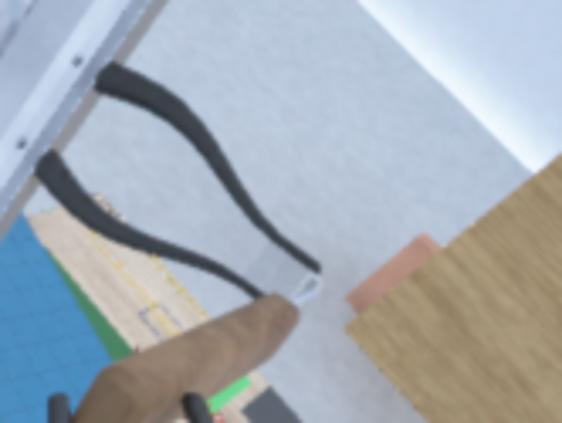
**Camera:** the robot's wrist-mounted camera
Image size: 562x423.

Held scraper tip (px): [313, 303]
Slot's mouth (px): [302, 295]
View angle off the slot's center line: 21 degrees
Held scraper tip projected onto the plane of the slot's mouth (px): [283, 278]
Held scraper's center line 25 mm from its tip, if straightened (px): [341, 326]
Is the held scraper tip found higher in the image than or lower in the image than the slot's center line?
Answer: Higher
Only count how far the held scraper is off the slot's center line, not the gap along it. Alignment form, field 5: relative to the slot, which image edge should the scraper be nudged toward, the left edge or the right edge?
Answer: Right edge
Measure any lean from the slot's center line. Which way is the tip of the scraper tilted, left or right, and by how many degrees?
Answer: Right, 31 degrees
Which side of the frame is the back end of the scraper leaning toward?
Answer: Left
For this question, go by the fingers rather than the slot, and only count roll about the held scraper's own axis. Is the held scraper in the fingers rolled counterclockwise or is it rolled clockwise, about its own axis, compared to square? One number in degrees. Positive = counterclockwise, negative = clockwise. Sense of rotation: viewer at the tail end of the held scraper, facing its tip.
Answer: -32
